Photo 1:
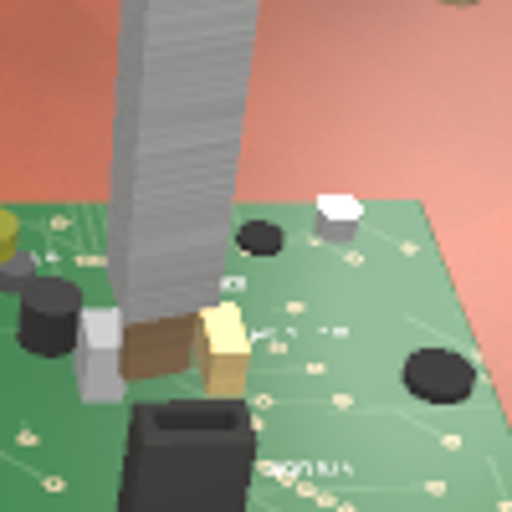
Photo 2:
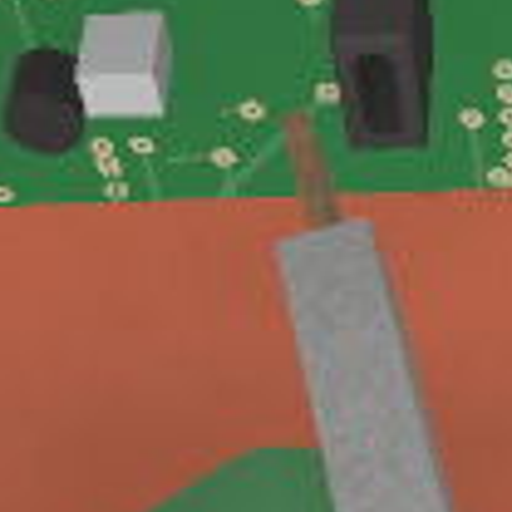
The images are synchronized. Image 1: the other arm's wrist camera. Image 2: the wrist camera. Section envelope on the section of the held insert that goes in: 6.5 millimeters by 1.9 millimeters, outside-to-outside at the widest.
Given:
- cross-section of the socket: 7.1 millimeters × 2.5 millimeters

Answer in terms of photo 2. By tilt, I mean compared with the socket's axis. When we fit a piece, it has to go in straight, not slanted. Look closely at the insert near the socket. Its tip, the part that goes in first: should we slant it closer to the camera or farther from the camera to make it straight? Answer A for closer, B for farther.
B
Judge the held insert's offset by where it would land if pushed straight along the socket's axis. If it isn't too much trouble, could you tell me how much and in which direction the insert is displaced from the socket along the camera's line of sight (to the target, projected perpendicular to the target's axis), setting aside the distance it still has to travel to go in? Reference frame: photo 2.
4.0 mm away from the camera
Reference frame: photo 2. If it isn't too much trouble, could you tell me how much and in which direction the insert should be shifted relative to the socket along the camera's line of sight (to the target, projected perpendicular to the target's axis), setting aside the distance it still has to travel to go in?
4.0 mm toward the camera
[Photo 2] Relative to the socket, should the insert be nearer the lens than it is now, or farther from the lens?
Nearer
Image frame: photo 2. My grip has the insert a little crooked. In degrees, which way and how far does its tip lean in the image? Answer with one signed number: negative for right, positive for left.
14.6°
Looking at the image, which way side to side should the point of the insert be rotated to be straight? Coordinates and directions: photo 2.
Right
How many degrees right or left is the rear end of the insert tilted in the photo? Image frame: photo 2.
14.6° right.
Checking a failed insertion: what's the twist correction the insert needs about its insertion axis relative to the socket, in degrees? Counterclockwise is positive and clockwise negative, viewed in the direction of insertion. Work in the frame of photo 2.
-6.6°
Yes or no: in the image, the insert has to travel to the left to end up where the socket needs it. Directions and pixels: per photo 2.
No
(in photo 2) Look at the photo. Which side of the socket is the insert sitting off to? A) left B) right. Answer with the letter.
A
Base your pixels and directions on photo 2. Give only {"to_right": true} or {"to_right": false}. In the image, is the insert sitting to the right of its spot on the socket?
{"to_right": false}
